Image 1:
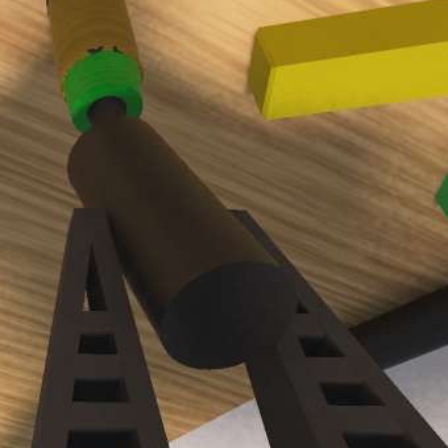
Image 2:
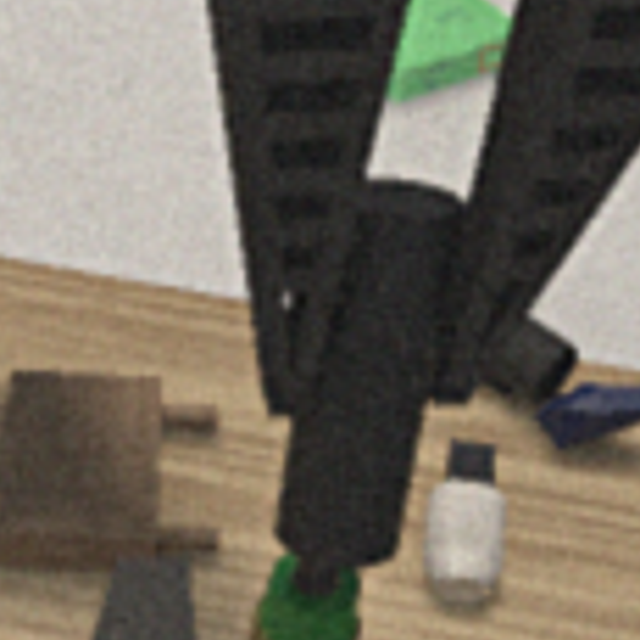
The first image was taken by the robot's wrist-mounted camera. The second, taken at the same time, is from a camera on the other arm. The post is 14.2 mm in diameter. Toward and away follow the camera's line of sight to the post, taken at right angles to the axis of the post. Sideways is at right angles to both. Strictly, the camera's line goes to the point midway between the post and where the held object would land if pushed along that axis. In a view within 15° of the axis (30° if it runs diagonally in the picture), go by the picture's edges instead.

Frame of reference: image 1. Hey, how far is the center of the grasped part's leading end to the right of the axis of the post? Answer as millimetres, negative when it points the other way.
0
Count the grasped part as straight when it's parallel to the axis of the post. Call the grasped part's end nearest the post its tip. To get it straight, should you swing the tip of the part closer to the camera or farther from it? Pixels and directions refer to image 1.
closer
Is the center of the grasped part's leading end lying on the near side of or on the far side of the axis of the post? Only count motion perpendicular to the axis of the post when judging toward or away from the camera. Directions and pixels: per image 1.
far side
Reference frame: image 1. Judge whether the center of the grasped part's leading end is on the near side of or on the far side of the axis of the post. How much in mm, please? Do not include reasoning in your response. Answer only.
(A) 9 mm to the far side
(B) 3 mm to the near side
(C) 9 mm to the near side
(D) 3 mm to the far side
D
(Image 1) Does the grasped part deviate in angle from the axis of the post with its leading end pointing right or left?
left
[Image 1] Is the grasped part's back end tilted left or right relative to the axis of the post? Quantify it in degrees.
right, 12°
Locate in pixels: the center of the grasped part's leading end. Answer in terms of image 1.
(113, 160)
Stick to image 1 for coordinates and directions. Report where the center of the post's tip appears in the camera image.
(110, 131)
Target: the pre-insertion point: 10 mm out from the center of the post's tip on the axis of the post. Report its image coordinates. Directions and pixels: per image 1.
(118, 170)
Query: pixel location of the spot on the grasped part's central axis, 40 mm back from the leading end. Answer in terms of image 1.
(208, 290)
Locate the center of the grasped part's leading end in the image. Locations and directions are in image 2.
(335, 541)
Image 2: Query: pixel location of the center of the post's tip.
(321, 551)
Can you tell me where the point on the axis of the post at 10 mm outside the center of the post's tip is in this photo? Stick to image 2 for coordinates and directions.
(332, 498)
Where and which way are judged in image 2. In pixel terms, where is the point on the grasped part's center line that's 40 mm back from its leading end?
(387, 244)
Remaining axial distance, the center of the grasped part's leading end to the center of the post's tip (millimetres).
5 mm
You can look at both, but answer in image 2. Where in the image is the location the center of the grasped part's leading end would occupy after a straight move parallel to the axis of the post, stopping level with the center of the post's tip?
(330, 565)
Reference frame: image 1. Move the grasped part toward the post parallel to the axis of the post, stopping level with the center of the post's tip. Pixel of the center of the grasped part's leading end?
(110, 143)
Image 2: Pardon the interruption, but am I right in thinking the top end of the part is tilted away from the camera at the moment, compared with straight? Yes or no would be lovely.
Yes
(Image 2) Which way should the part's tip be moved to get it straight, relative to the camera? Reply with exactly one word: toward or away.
away
